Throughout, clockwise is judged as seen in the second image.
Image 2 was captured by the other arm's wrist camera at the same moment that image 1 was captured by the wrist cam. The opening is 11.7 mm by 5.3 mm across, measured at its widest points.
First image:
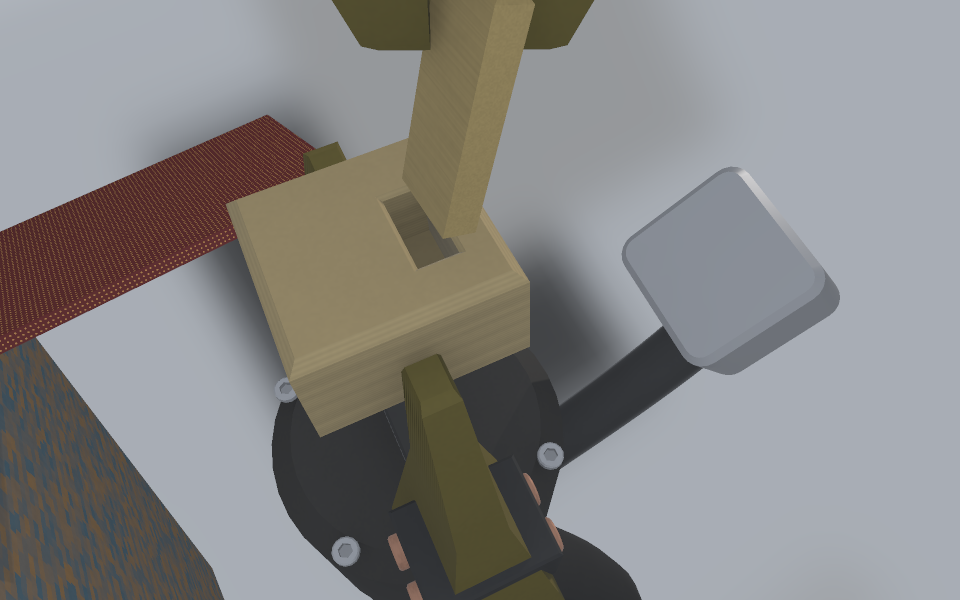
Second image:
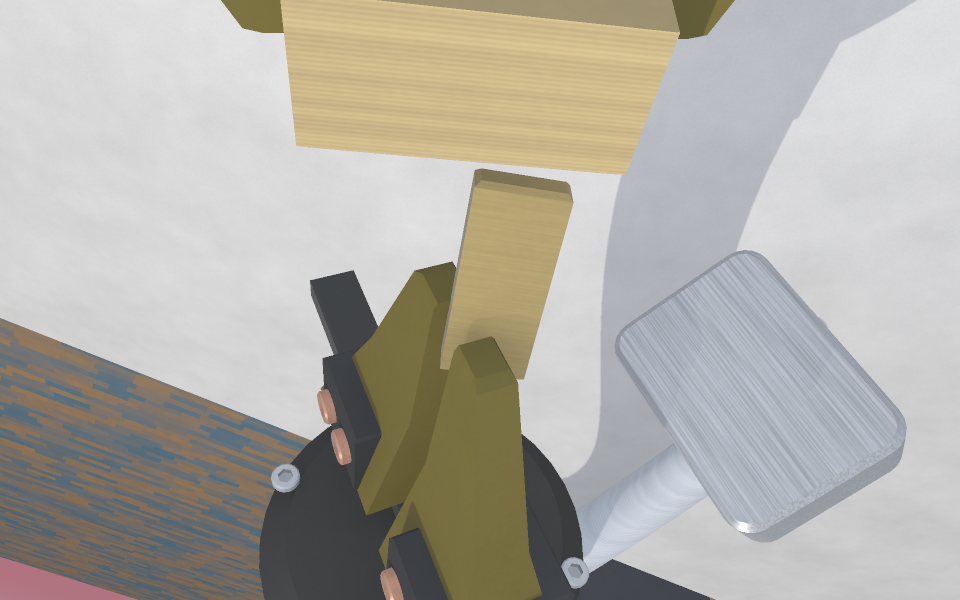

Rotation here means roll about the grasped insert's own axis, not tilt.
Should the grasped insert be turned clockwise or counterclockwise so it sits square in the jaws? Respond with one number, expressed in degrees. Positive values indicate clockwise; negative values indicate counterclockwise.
-27
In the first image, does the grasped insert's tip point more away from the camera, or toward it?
Away
